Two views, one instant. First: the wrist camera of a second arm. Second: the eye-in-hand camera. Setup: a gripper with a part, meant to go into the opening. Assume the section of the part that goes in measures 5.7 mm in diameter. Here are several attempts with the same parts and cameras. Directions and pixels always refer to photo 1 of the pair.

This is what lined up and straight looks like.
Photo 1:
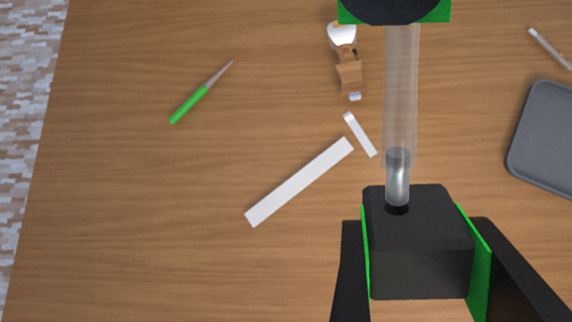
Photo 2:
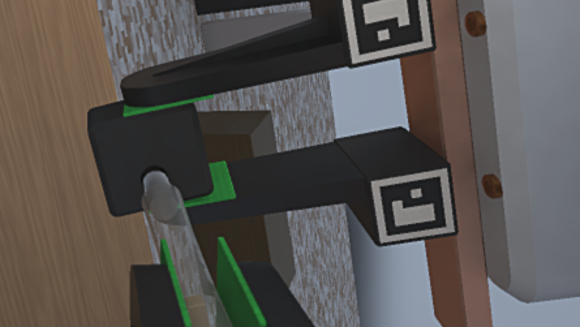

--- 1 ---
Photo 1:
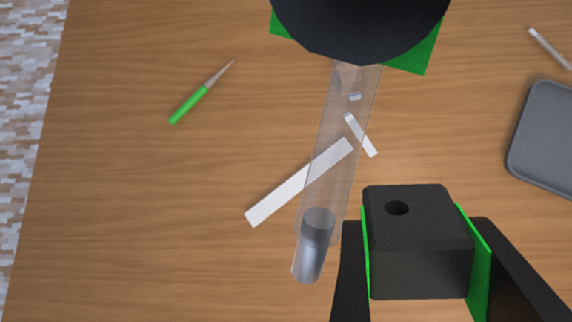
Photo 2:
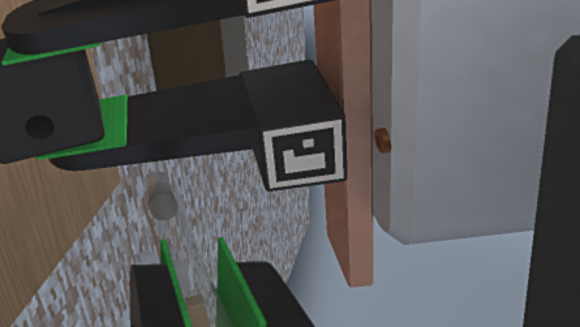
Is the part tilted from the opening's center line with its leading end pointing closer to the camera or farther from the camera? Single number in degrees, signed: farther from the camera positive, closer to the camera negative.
0.6
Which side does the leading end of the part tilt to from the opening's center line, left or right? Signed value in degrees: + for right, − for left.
-15.3
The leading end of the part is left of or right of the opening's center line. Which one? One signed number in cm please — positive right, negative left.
-2.0
